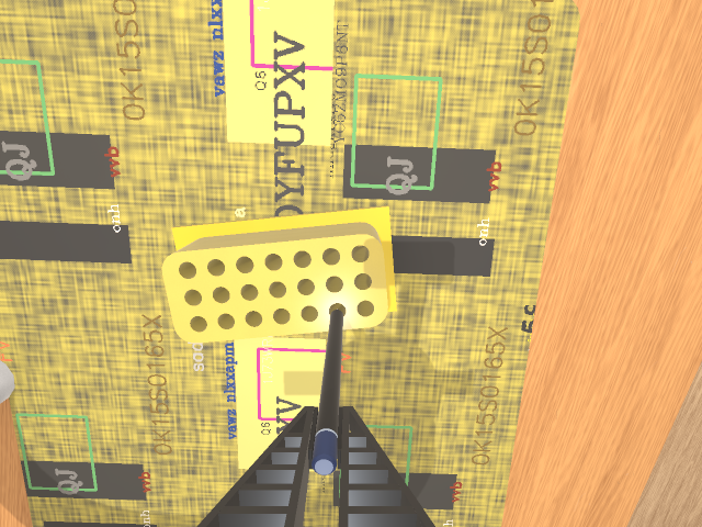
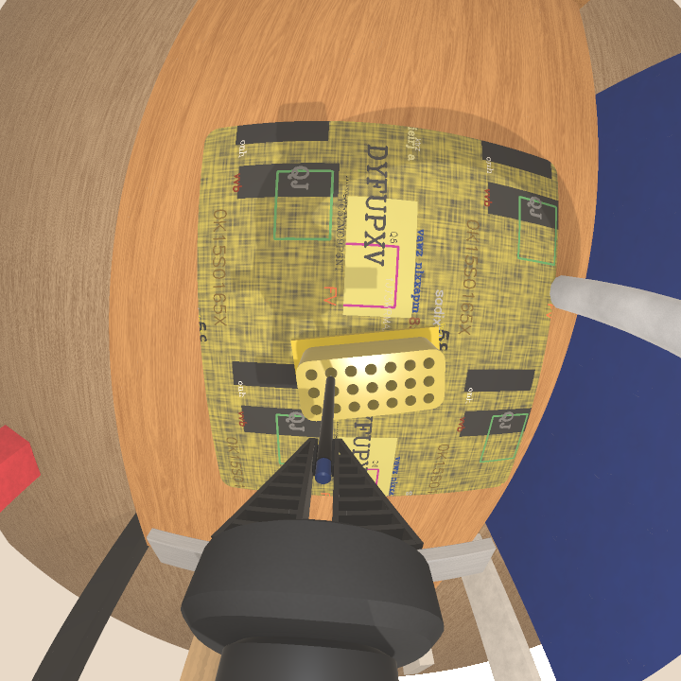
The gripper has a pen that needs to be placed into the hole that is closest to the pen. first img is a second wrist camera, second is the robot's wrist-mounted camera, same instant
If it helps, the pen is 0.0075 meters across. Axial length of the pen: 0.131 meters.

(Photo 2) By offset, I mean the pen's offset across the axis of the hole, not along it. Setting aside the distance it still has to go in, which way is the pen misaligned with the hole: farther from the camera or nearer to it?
Farther

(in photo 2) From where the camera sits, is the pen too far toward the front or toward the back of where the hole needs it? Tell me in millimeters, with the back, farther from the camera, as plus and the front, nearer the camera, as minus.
+1.9 mm

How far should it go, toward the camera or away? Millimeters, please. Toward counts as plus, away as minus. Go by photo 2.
+1.9 mm
